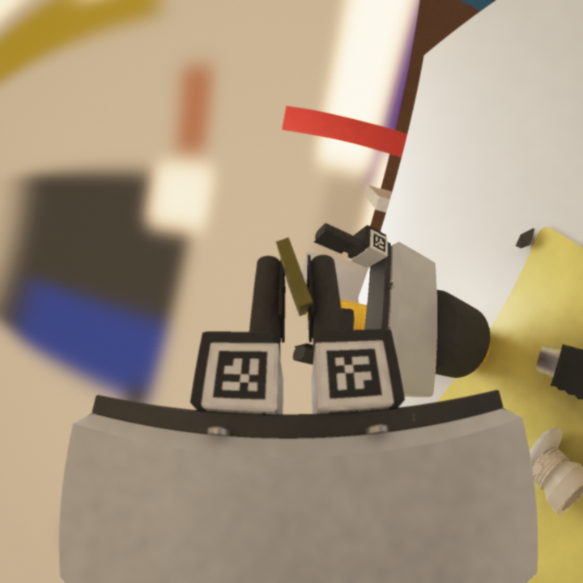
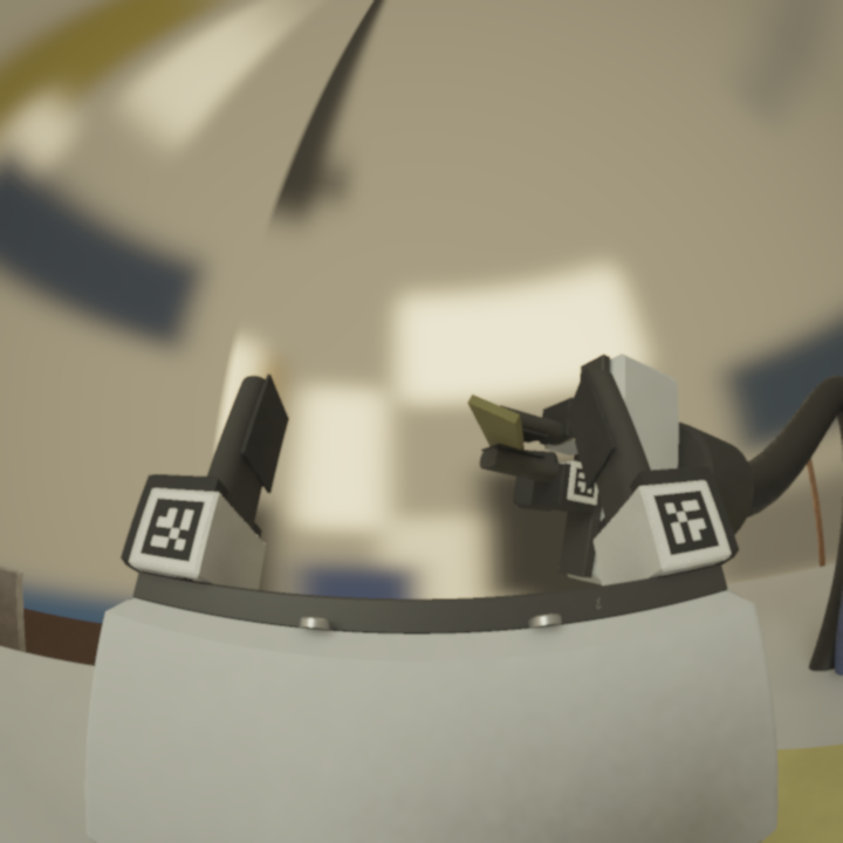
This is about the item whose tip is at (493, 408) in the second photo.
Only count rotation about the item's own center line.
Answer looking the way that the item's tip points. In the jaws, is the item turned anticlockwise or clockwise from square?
Anticlockwise
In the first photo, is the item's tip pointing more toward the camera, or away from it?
Away
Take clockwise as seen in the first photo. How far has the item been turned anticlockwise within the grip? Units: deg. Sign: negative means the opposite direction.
19
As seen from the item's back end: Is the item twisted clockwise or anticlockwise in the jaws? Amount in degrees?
Anticlockwise, 19 deg
